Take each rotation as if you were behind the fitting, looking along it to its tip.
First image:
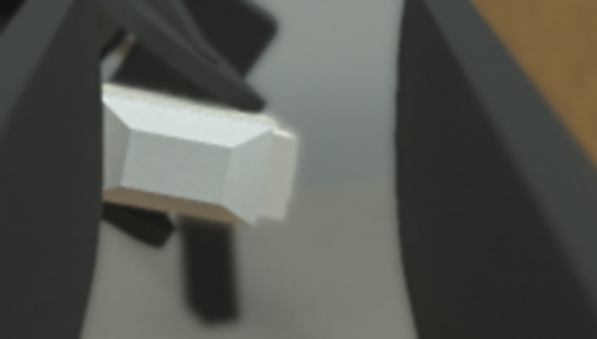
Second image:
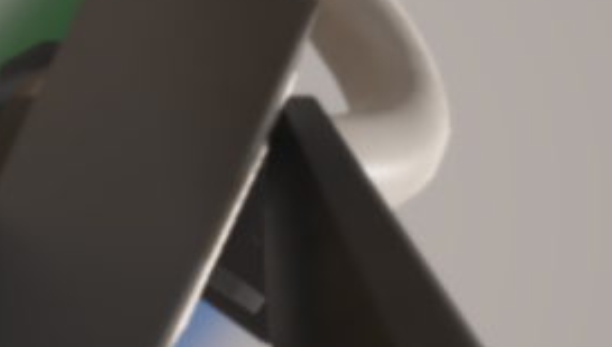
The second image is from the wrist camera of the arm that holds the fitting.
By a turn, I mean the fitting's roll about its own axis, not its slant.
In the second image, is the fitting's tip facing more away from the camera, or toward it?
away
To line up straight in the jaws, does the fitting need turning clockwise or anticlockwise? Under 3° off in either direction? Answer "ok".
anticlockwise
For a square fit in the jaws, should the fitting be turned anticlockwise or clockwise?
anticlockwise
